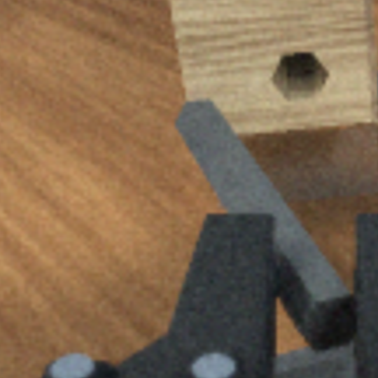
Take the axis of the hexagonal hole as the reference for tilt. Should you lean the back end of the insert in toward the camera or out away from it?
away
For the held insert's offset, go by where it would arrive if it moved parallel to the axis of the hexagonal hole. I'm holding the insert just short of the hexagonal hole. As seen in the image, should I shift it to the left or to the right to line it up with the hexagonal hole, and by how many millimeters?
To the right, 19.6 mm
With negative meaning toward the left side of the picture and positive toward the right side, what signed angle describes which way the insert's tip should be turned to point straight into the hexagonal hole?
+18°
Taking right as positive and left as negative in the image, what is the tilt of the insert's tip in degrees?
-18°
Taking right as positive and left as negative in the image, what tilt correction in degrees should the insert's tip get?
18°
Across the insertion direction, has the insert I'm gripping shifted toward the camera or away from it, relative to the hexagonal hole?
It has shifted away from the camera.
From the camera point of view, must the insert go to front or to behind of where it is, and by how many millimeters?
To front, 9.1 mm
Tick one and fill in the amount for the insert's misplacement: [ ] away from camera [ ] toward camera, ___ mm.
Away from camera, 9.1 mm
